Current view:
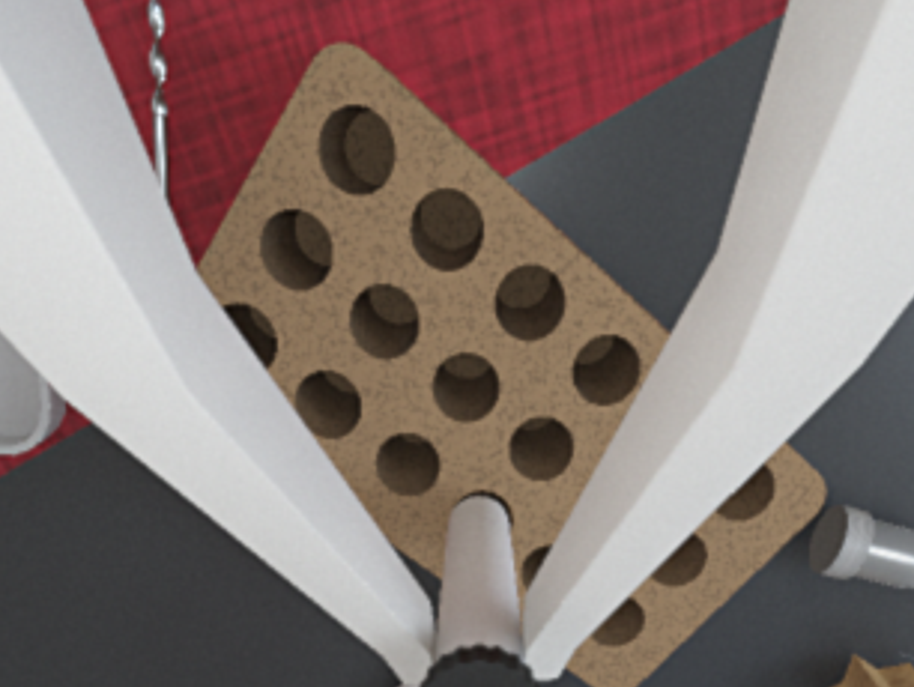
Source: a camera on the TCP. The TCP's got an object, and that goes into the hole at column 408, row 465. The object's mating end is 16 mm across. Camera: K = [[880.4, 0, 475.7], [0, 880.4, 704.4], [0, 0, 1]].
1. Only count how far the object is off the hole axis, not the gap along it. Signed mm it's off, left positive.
-19.9 mm
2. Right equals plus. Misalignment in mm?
19.9 mm
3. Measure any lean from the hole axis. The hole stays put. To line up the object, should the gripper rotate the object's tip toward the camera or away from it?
Rotate the tip 6° toward the camera.
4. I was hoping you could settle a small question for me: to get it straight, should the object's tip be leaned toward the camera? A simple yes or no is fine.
Yes
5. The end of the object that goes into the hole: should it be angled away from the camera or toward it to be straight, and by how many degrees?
Toward the camera, 6°
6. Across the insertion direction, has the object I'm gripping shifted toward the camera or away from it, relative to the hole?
It has shifted away from the camera.
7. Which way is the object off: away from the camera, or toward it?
away
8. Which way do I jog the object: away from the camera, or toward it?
toward
